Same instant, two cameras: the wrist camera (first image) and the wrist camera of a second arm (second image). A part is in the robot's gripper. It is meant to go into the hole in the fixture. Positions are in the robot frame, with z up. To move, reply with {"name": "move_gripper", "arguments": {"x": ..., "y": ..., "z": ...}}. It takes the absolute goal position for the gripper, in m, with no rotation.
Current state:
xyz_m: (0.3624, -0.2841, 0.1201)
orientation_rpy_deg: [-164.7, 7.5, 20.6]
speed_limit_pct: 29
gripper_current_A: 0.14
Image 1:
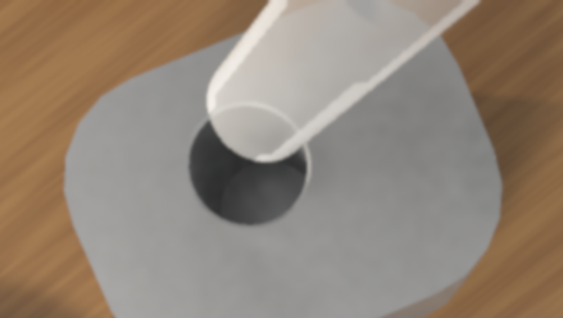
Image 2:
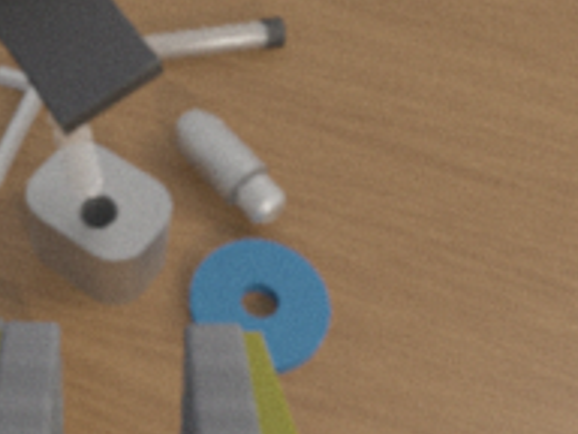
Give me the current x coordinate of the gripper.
0.3624 m
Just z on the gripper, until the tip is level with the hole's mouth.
{"name": "move_gripper", "arguments": {"x": 0.3624, "y": -0.2841, "z": 0.1077}}
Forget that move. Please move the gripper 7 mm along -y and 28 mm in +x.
{"name": "move_gripper", "arguments": {"x": 0.3904, "y": -0.2911, "z": 0.1201}}
